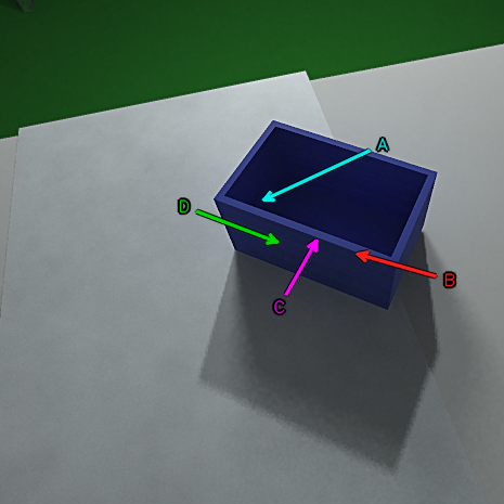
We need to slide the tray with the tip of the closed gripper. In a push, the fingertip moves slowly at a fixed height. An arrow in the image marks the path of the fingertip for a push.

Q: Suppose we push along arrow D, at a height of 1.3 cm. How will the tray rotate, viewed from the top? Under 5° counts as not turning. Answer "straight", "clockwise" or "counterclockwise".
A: counterclockwise
